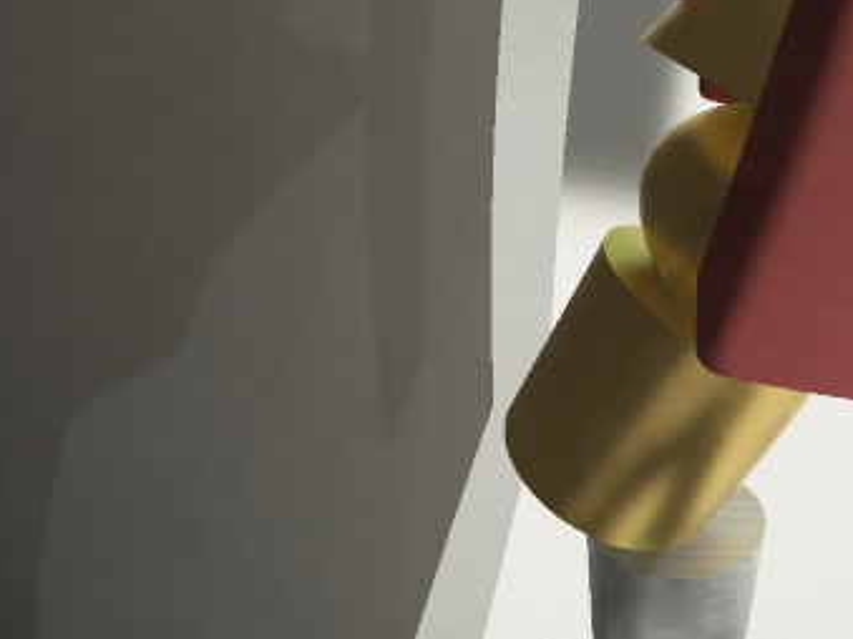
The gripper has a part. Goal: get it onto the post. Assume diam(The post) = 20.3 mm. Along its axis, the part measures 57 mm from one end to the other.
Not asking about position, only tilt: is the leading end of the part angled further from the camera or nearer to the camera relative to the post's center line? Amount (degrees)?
further, 4°

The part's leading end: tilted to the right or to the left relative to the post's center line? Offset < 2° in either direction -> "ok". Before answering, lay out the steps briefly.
Leading end at (610, 461)
10 mm back along its center line: (655, 397)
If it were straight, that would be at (609, 384)
The difference has a component of 45.8 px to the right
At about 10.04 px/mm, that's 45.8 / 10.04 = 4.6 mm
Its tail end leans asin(4.6 / 10) = 27° that way, so its leading end points to the left
Answer: left

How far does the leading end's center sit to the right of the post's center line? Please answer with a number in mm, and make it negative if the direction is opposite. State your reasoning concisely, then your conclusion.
Leading end at (610, 461), post at (676, 516)
Gap along the axis ≈ 7.9 mm
Pushed straight on, it lands at (610, 514)
Its miss has a component of 65.6 px to the left
Scale that way ≈ 8.91 px/mm
Offset = 65.6 / 8.91 = 7.4 mm
Answer: -7.4

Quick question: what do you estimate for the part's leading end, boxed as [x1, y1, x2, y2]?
[503, 385, 708, 552]

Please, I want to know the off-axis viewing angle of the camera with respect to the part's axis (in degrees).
53°

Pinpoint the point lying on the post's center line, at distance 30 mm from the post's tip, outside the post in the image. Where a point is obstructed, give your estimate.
(688, 274)

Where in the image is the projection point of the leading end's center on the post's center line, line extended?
(679, 463)
